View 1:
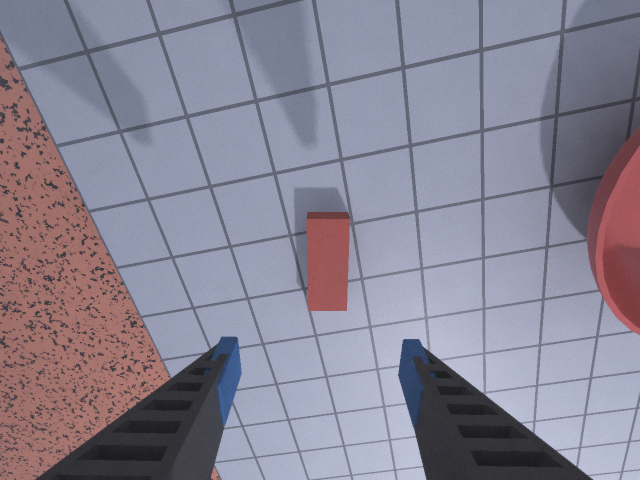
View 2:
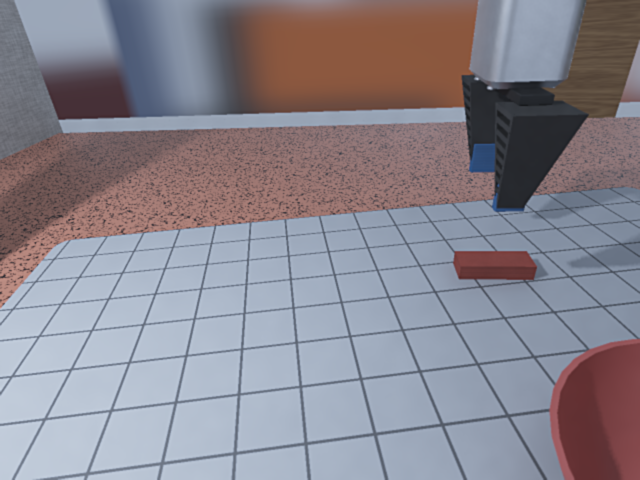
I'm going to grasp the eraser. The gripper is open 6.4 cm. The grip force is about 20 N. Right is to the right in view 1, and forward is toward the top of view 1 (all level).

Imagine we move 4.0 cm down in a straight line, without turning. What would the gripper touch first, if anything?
Nothing
